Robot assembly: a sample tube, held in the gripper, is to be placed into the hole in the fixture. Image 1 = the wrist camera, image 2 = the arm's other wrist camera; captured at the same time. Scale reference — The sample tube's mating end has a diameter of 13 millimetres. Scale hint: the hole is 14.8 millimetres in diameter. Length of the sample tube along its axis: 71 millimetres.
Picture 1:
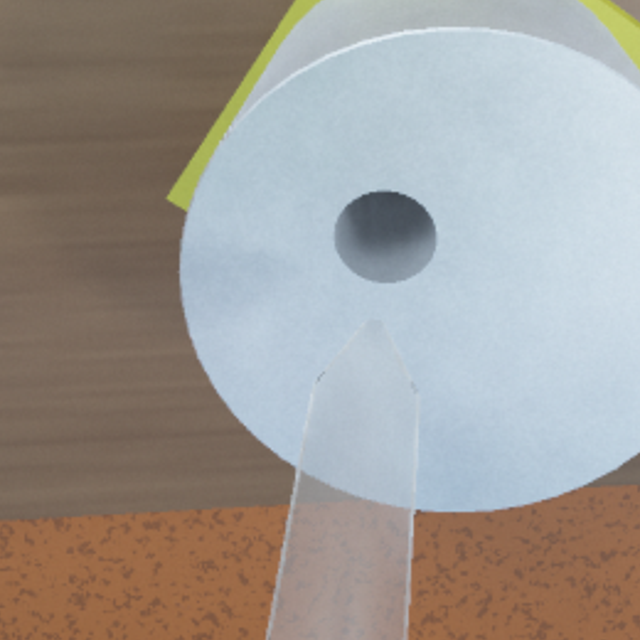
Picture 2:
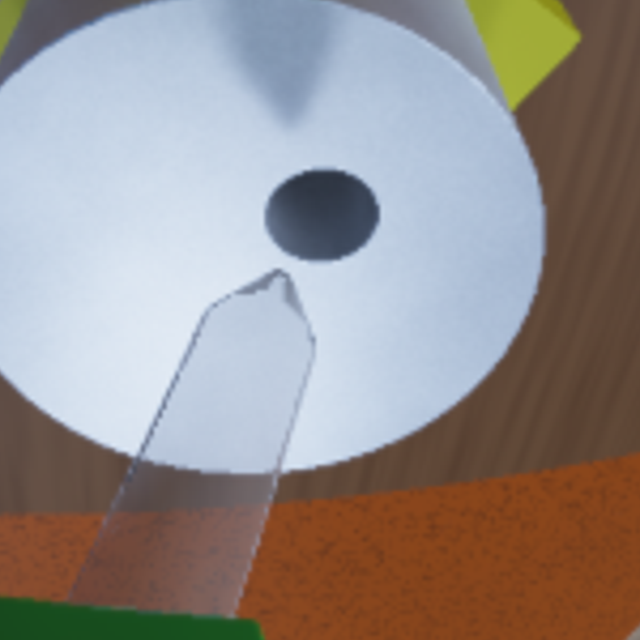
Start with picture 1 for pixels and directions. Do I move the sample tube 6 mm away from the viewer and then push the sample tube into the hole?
Not yet. That move goes the wrong way. Swing the sample tube's tail end 12.9 degrees toward the viewer, pivoting on its tip. Move the sample tube 6 mm toward the viewer. Then slide it straight in.
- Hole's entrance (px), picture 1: (385, 238)
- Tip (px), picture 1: (373, 328)
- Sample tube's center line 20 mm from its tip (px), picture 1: (358, 459)
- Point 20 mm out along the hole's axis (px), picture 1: (377, 313)
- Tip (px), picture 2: (279, 280)
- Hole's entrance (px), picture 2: (321, 216)
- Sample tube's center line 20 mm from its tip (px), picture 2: (237, 392)
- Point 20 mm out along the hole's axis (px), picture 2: (329, 318)
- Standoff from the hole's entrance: 15 mm
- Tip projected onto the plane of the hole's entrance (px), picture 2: (278, 209)
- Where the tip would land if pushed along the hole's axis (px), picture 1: (380, 272)
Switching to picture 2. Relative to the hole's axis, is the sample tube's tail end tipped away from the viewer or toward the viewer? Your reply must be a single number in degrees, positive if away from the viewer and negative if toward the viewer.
-3.3
